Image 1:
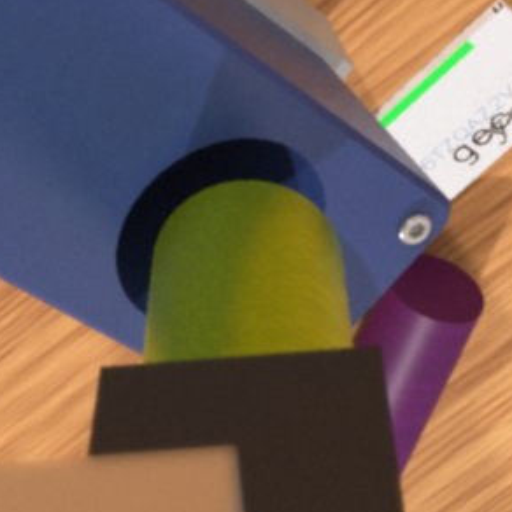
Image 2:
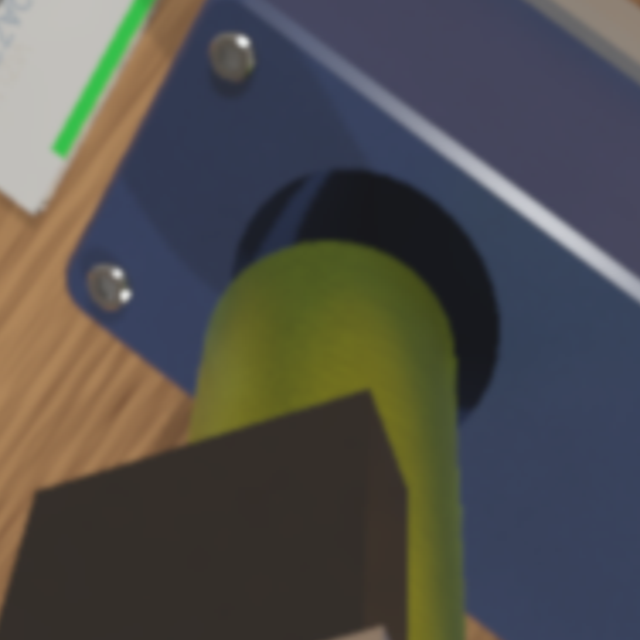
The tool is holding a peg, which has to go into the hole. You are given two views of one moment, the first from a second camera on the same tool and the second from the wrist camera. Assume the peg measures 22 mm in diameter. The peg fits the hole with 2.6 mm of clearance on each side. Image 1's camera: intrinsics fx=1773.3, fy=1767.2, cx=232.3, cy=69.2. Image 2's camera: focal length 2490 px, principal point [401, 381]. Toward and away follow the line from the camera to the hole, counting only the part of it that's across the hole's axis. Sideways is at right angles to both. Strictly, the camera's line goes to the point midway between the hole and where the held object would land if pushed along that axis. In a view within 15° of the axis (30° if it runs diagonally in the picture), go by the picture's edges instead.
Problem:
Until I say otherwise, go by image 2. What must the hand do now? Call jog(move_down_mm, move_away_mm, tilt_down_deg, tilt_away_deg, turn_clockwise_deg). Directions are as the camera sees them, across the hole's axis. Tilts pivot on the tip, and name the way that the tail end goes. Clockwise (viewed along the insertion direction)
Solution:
jog(-1.5, -0.3, -18, 17, 0)
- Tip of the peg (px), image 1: [248, 266]
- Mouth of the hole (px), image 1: [222, 235]
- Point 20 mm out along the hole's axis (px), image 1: [291, 334]
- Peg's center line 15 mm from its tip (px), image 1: [248, 331]
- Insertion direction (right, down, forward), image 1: [-0.38, -0.48, 0.79]
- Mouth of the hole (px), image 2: [362, 312]
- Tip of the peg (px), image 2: [328, 357]
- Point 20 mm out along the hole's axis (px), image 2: [260, 383]
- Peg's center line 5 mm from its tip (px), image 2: [327, 381]
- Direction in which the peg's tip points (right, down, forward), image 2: [0.00, -0.42, 0.91]
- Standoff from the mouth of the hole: 8.6 mm
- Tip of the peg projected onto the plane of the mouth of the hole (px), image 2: [370, 328]
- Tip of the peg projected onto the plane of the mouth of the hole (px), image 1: [219, 225]
